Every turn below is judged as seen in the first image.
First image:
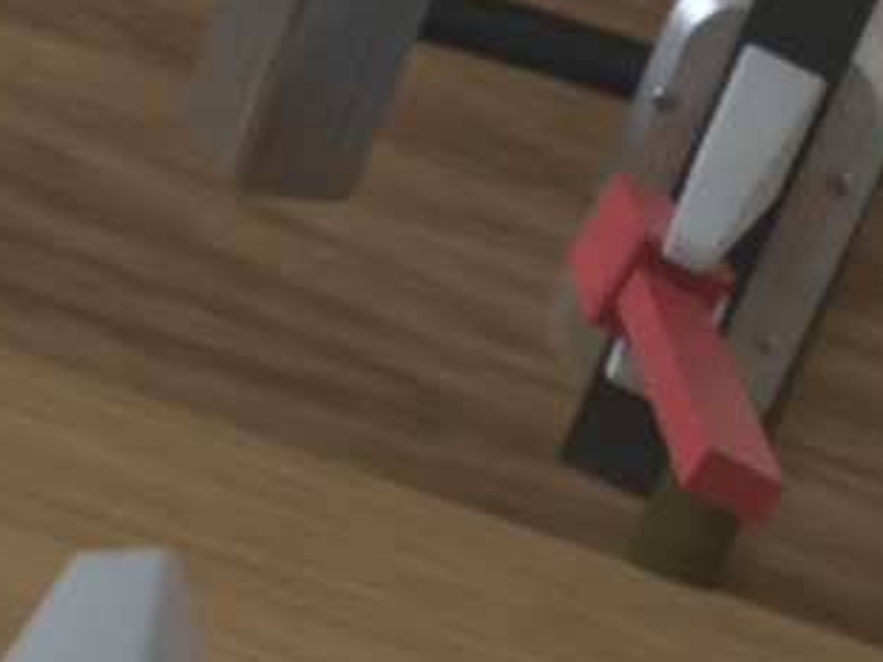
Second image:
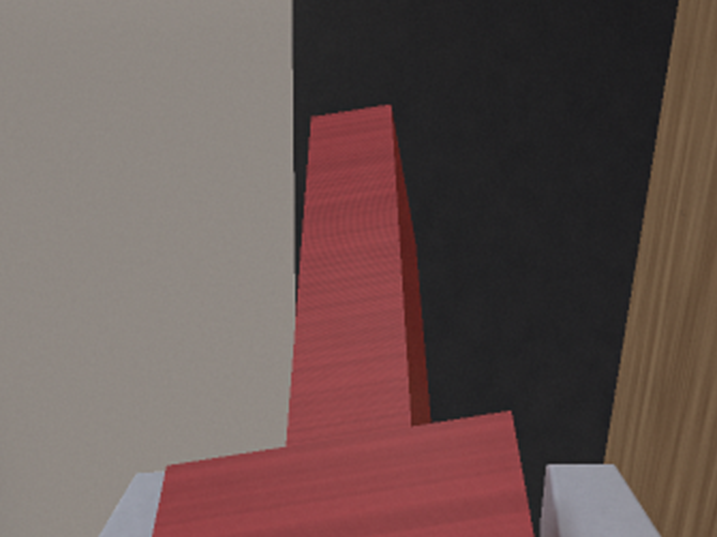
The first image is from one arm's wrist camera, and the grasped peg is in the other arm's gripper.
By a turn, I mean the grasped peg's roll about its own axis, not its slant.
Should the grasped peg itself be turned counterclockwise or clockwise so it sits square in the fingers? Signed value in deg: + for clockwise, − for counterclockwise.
-9
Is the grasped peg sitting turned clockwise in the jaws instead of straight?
Yes
